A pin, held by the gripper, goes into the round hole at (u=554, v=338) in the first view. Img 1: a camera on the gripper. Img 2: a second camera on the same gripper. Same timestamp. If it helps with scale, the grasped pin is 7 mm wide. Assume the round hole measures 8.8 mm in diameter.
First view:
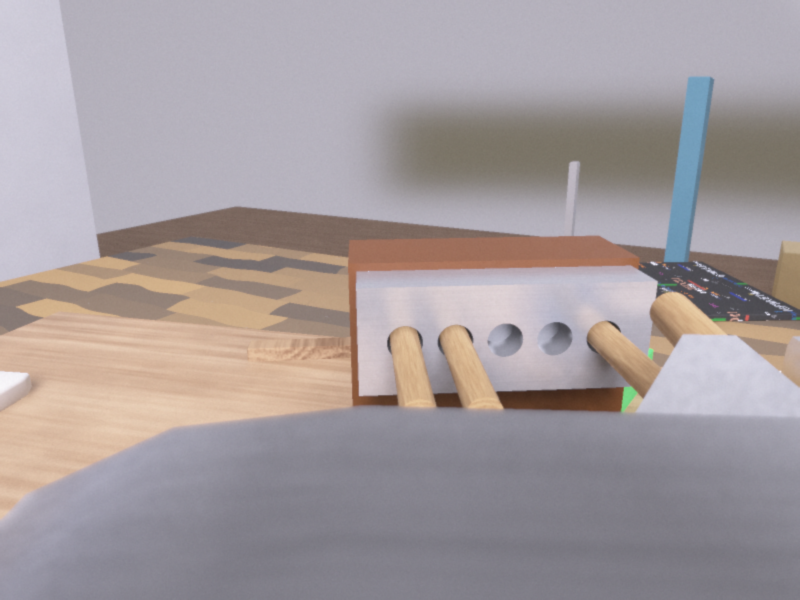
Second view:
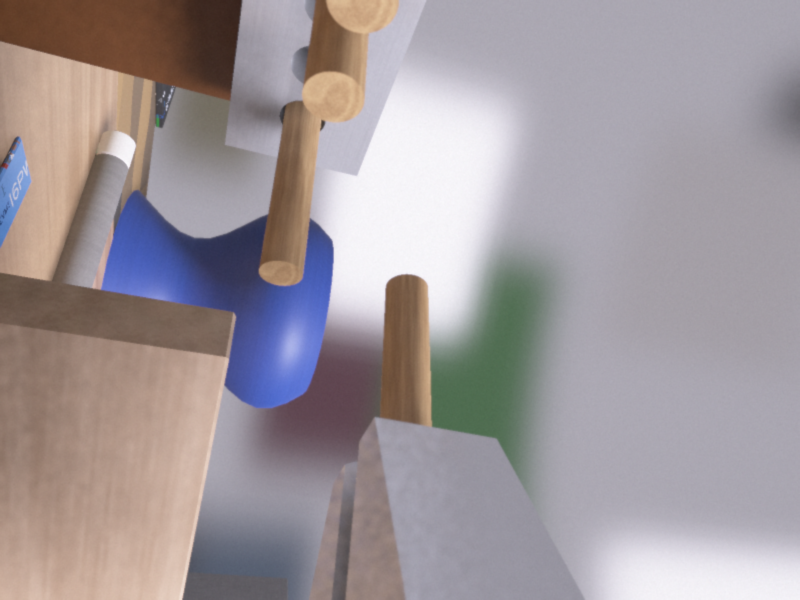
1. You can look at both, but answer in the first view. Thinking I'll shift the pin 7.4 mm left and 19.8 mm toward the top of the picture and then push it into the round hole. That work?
Not yet. That move goes the wrong way. Swing the pin's back end 7 degrees right and 3 degrees toward the top of the picture, pivoting on its leading end. Move the pin 7.4 mm left and 19.8 mm toward the bottom of the picture. Then guide it straight in.
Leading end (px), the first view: [670, 310]
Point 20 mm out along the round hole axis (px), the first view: [583, 373]
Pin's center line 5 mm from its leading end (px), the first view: [680, 321]
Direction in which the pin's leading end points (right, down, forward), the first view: [0.06, -0.35, 0.94]
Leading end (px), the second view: [406, 288]
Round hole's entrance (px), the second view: [315, 67]
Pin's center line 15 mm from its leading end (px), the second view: [406, 365]
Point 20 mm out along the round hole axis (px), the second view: [305, 148]
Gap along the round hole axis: 37.6 mm
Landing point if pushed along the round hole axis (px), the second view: [407, 126]
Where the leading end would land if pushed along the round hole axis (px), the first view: [592, 259]
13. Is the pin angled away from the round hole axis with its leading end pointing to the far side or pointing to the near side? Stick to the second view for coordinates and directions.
Far side
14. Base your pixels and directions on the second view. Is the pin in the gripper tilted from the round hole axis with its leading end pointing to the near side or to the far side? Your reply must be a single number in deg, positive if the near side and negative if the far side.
-8
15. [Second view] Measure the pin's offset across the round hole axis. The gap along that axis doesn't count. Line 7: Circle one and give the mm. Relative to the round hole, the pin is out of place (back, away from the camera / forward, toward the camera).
Back, away from the camera, 11.7 mm
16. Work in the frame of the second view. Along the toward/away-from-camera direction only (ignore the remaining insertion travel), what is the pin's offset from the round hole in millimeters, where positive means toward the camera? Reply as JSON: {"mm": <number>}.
{"mm": -11.7}
